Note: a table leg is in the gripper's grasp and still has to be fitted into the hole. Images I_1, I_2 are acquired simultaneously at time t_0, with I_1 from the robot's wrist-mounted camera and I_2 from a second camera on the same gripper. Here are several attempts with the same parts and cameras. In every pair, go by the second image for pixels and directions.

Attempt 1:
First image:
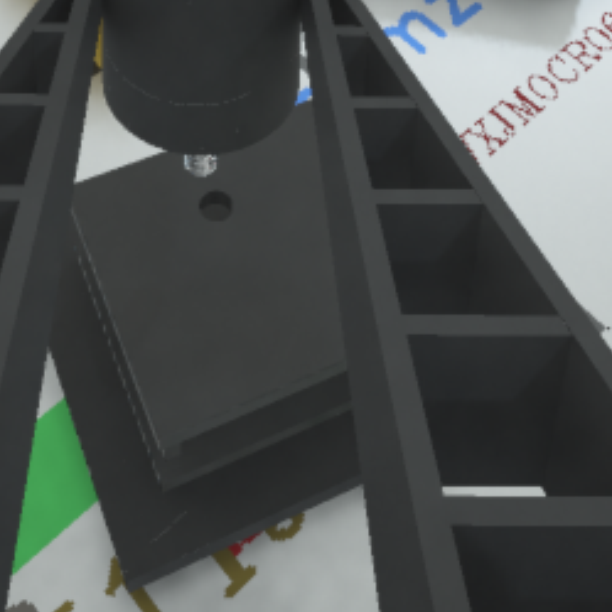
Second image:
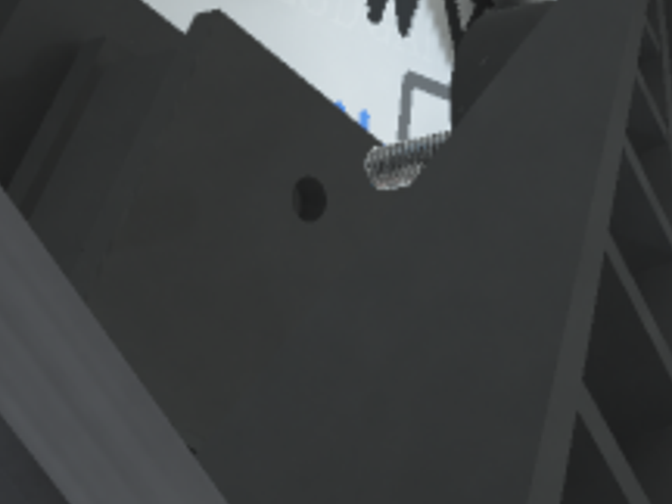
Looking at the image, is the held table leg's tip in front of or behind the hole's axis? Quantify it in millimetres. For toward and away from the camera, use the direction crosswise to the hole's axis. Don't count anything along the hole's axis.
1 mm in front
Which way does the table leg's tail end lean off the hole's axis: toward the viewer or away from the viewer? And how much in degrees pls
6° away
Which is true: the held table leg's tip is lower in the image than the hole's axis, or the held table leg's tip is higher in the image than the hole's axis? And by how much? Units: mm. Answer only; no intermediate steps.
3 mm higher
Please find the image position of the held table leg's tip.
(378, 168)

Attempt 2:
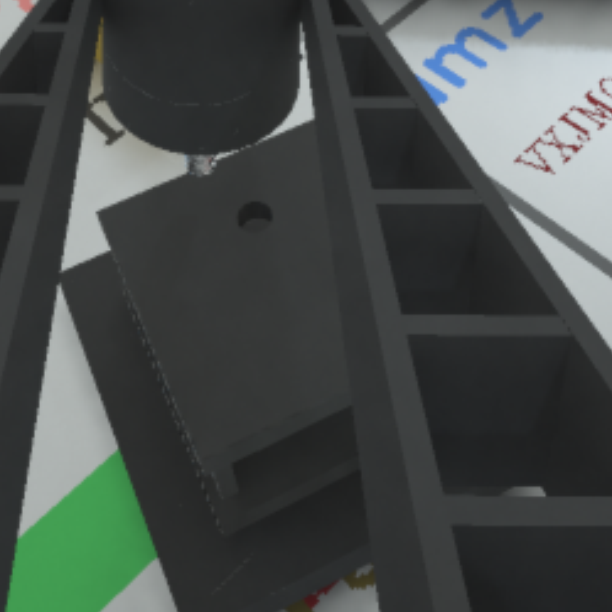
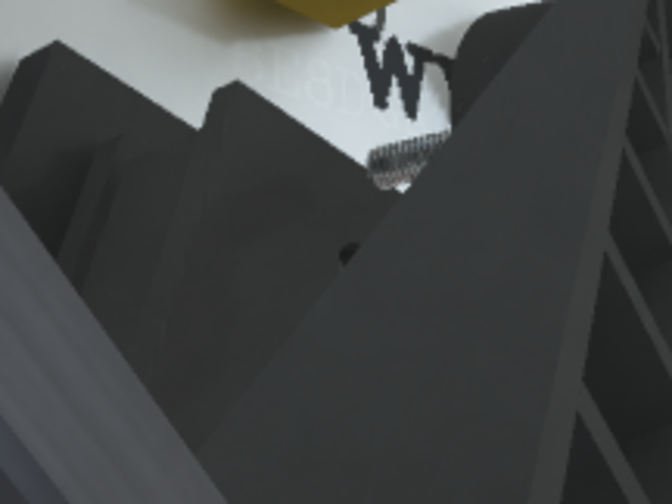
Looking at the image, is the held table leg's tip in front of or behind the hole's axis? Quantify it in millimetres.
3 mm behind
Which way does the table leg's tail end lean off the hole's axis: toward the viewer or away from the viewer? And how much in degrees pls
3° away
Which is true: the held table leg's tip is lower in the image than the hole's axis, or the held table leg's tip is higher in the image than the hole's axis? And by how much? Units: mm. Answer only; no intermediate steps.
11 mm higher
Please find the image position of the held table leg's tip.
(379, 167)

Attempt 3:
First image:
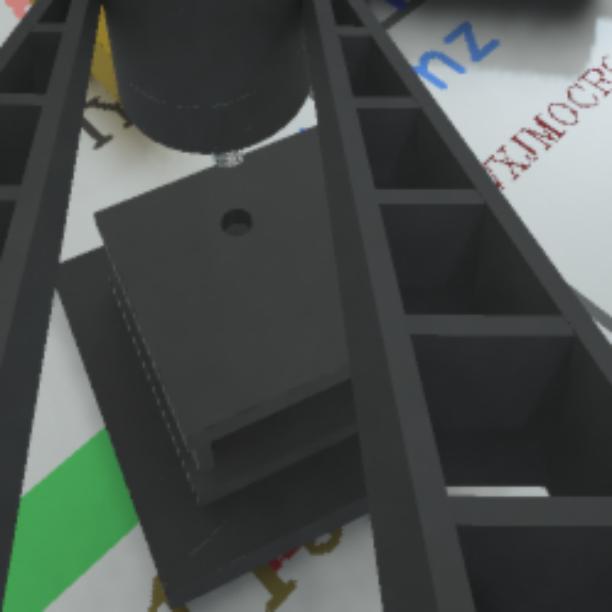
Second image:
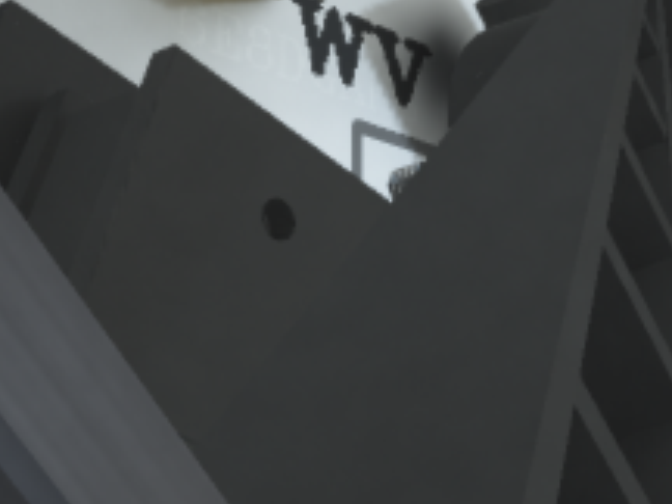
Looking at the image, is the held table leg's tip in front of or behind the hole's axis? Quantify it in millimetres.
3 mm in front
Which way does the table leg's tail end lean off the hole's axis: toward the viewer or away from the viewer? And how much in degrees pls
2° toward
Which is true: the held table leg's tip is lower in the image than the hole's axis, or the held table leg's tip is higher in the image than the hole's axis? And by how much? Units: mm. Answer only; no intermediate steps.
1 mm lower
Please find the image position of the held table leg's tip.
(402, 189)
